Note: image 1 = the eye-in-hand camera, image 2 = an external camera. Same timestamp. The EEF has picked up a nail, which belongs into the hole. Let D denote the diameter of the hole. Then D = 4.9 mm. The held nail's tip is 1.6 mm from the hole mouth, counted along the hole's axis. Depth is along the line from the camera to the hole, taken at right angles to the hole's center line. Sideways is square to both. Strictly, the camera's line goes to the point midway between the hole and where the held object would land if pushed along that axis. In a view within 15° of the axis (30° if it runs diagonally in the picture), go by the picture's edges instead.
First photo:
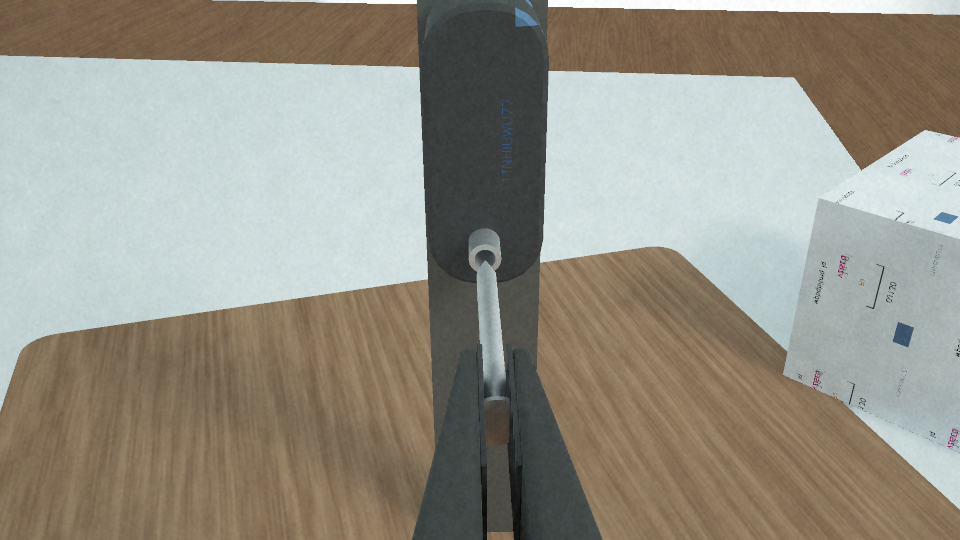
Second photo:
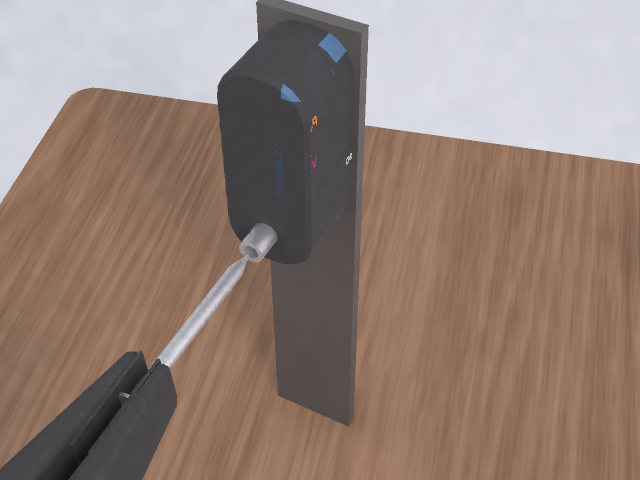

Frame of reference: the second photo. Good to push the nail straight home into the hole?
Yes. It's lined up and straight, so guide it straight in.
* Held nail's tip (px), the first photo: (485, 261)
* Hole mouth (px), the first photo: (485, 259)
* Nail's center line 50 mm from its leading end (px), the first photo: (494, 394)
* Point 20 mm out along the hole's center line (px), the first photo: (487, 303)
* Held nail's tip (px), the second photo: (247, 255)
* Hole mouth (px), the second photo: (250, 252)
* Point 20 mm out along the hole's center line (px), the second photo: (212, 300)
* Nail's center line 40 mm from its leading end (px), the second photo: (168, 357)
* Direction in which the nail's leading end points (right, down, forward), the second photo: [0.46, -0.64, 0.62]
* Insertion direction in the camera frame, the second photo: [0.47, -0.64, 0.61]
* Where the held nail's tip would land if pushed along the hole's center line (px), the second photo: (250, 251)
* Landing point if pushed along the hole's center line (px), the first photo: (485, 258)

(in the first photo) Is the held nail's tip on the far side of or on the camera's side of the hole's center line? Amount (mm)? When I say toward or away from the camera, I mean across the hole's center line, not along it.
Camera's side, 0.2 mm
